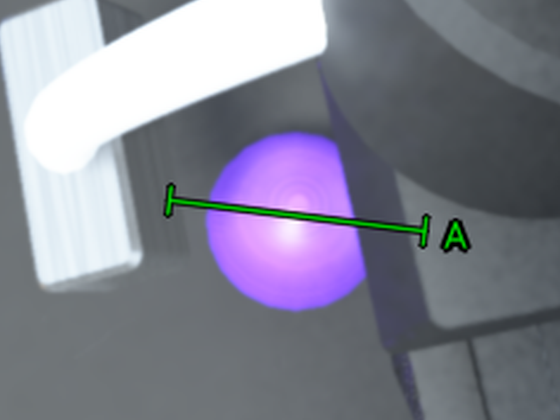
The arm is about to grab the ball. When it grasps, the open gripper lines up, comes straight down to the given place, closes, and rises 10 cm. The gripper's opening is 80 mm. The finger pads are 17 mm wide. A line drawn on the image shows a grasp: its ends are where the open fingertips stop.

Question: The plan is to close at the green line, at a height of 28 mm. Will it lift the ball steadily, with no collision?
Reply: Yes
